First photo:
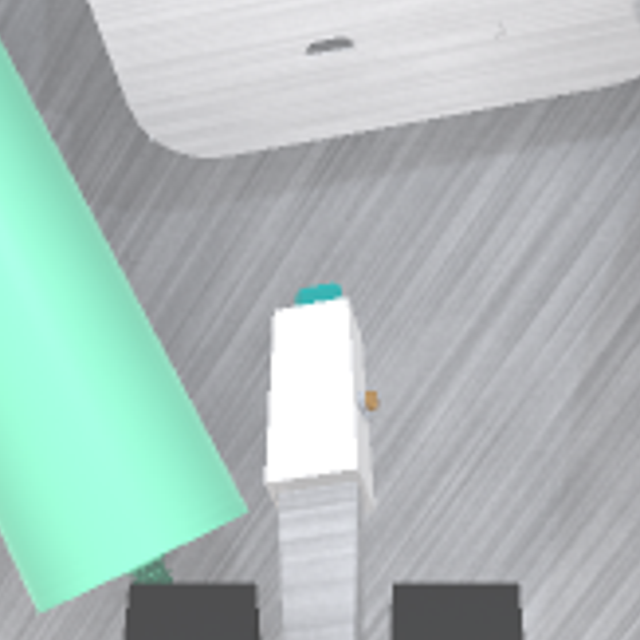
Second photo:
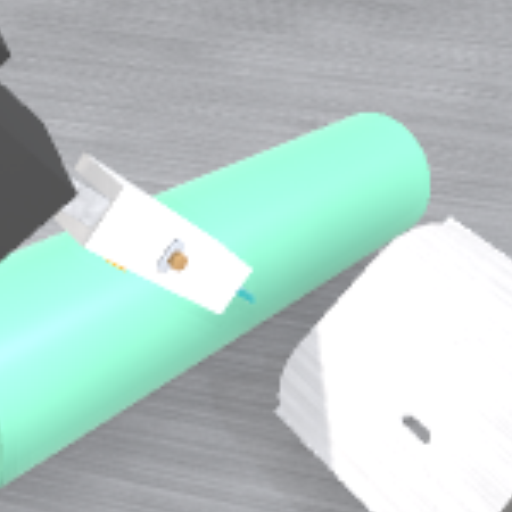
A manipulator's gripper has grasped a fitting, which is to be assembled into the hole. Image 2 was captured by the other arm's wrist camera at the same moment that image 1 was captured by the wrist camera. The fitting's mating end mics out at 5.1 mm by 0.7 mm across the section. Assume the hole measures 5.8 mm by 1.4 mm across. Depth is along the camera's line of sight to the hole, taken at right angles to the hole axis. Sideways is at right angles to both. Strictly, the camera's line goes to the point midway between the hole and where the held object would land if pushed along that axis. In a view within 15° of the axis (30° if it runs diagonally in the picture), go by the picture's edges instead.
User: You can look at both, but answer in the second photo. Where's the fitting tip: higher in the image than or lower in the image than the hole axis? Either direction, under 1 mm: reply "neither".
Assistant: neither

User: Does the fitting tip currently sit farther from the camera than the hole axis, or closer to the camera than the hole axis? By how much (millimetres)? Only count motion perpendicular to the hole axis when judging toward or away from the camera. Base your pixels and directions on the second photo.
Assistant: Farther, 1.3 mm

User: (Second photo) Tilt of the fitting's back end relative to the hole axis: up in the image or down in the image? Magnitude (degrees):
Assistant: Down, 6 deg
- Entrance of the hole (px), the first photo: (329, 46)
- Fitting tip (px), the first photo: (317, 287)
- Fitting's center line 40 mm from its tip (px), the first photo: (322, 620)
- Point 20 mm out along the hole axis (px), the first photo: (329, 155)
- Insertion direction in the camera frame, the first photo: [-0.01, -0.84, 0.54]
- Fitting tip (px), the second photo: (244, 292)
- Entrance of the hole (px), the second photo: (416, 427)
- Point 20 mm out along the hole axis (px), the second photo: (342, 369)
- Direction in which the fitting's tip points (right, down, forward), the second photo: [0.71, 0.30, 0.64]
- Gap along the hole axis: 41.1 mm
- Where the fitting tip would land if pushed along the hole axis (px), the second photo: (410, 422)
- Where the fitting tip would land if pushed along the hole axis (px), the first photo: (319, 48)

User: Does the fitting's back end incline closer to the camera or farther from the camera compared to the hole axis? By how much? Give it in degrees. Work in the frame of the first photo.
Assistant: Farther, 6 deg
